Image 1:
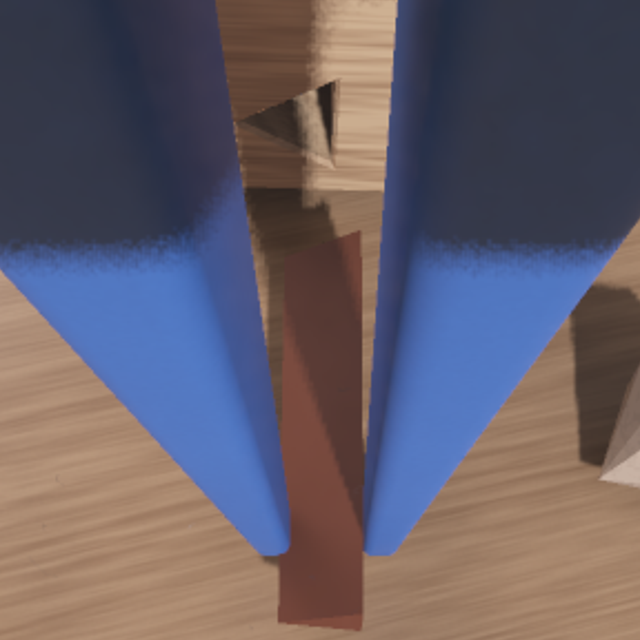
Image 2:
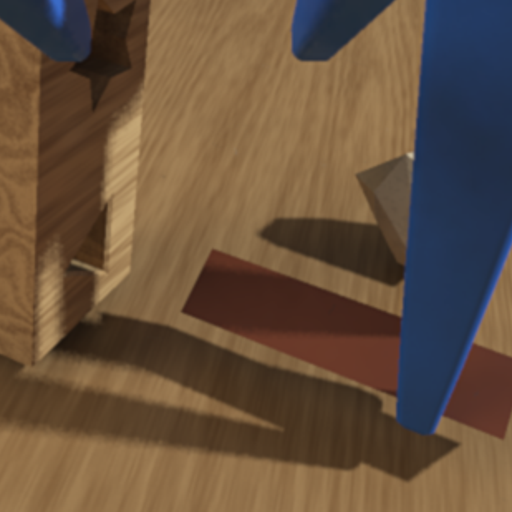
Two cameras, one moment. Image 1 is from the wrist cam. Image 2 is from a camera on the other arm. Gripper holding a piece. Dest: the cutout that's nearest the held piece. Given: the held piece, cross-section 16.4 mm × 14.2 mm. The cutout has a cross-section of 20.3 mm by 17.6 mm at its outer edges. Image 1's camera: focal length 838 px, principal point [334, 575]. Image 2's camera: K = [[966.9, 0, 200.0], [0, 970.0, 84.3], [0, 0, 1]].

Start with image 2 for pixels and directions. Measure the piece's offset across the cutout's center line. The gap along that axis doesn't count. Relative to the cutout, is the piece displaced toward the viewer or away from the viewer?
Away from the viewer
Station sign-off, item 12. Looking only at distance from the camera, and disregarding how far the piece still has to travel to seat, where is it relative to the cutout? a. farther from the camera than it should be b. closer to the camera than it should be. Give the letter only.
a
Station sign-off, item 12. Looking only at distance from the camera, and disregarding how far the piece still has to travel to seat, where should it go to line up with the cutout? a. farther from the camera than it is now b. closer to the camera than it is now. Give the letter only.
b
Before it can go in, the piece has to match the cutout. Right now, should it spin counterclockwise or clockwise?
clockwise
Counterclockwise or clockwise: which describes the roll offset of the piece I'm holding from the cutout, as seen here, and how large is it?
Counterclockwise, 3°.
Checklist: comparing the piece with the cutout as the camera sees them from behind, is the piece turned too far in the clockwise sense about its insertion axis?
No
